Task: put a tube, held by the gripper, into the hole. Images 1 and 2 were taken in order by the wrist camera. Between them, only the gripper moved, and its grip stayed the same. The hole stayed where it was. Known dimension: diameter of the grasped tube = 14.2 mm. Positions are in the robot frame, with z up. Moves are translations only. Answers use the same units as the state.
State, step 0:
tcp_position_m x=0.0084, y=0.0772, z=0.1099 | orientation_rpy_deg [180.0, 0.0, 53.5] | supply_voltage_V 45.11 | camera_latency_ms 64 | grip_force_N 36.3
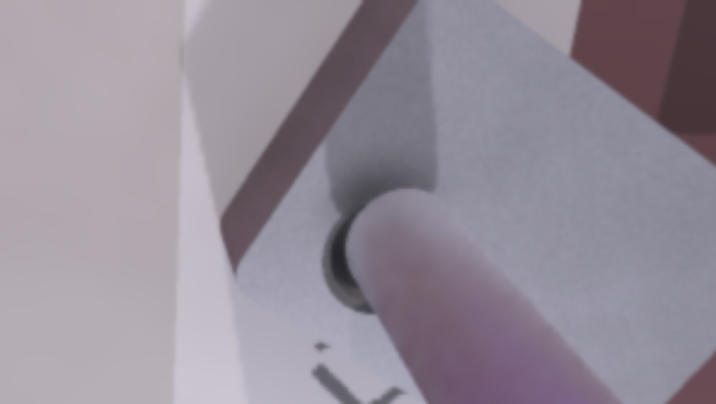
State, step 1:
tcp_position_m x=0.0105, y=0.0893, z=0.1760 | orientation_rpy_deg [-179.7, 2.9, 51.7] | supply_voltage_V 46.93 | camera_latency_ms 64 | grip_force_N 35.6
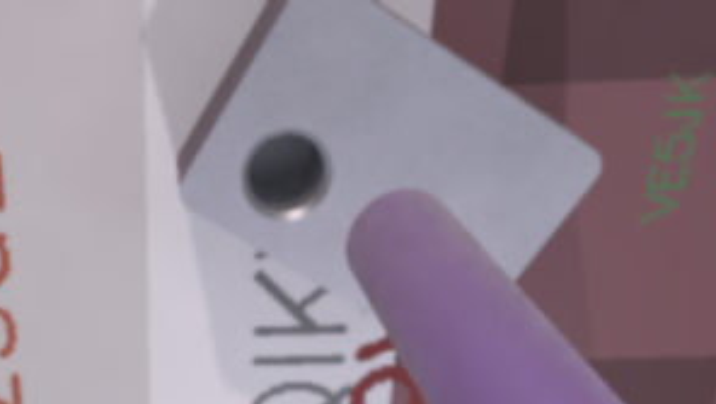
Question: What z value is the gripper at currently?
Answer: 0.1760

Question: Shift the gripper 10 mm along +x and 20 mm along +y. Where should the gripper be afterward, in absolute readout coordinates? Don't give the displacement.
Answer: x=0.0205, y=0.1093, z=0.1760

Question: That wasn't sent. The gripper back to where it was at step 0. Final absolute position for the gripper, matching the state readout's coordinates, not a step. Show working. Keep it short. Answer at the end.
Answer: Now at x=0.0105, y=0.0893, z=0.1760
Move by x=-0.0021, y=-0.0121, z=-0.0661
x: 0.0105 - 0.0021 = 0.0084
y: 0.0893 - 0.0121 = 0.0772
z: 0.1760 - 0.0661 = 0.1099
Final answer: x=0.0084, y=0.0772, z=0.1099

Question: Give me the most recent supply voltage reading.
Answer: 46.93 V
